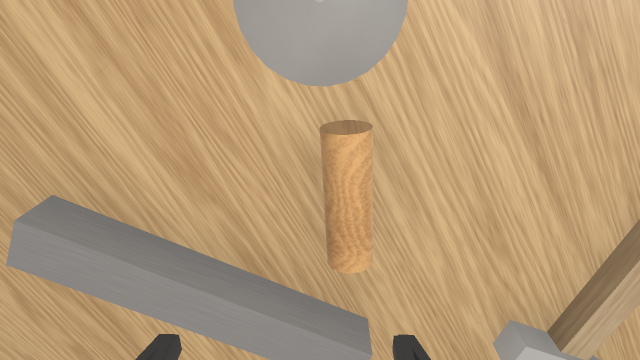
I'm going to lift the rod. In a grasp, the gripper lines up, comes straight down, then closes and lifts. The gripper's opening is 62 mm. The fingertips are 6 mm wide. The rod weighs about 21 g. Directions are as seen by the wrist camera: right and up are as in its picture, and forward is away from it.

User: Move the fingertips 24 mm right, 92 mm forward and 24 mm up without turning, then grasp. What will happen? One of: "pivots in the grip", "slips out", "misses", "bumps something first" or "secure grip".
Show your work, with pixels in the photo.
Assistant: Open fingertips: (288, 225) and (405, 225)
Their height above the table: 7 mm
Way in: clear.
The fingers overlap it by 17 mm from their tips.
Width at the pads: 24 mm
Once gripped, the pads press on it head-on.
Weight: about 21 g
Center of mass: (348, 198), 18 mm horizontally from the middle of where it's gripped
The pads can hold that.
Answer: secure grip

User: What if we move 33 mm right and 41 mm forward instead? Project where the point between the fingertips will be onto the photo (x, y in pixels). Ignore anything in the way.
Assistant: (377, 299)

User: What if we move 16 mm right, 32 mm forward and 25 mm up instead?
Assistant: (337, 238)

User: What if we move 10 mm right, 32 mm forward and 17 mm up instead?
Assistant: (320, 260)

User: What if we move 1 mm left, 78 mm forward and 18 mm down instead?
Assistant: (297, 312)

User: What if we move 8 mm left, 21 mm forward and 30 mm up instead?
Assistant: (268, 230)

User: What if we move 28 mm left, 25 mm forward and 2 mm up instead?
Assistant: (212, 306)
